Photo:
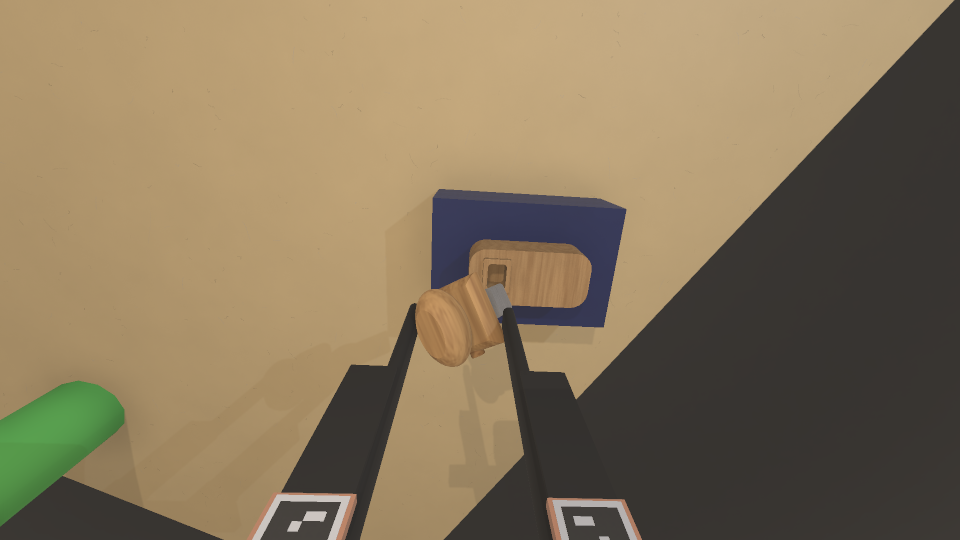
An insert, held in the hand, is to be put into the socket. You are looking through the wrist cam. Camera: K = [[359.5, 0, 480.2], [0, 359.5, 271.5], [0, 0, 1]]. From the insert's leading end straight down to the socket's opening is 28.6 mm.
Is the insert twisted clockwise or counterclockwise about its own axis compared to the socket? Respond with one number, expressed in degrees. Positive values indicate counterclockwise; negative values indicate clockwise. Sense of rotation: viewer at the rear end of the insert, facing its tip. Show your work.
Across its tip, its midline runs from (494, 286) to (504, 311)
Matched to the socket, that would run from (500, 285) to (498, 311)
So it's rolled about 32° counterclockwise
=> 32
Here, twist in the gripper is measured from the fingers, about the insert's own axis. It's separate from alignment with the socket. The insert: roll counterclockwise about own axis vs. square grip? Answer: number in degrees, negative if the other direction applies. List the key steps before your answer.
Across its tip, its midline runs from (494, 286) to (504, 311)
Square in the fingers, that would run from (500, 285) to (498, 312)
So it's rolled about 30° counterclockwise
=> 30
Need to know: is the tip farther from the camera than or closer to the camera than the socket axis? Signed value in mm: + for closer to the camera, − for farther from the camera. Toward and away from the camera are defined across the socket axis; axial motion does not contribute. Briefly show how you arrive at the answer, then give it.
Tip at (499, 298), socket at (496, 276)
Gap along the axis ≈ 28.6 mm
Pushed straight in, it lands at (496, 281)
Its miss has a component of 4.8 px farther from the camera
Scale that way ≈ 1.4 px/mm
Offset = 4.8 / 1.4 = 3.4 mm
=> -3.4
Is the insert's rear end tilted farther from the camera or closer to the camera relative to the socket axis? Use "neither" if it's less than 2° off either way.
closer
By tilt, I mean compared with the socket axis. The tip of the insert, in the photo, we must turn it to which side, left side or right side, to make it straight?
left
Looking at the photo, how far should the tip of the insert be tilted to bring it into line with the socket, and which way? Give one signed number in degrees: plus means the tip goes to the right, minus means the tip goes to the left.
-25°
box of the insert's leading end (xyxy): [486, 282, 513, 314]
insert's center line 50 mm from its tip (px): (457, 320)
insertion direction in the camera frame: [-0.03, -0.33, 0.94]
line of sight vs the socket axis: 20°
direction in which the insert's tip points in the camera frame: [0.45, -0.14, 0.88]
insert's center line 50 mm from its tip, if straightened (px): (507, 341)
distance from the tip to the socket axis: 3.6 mm
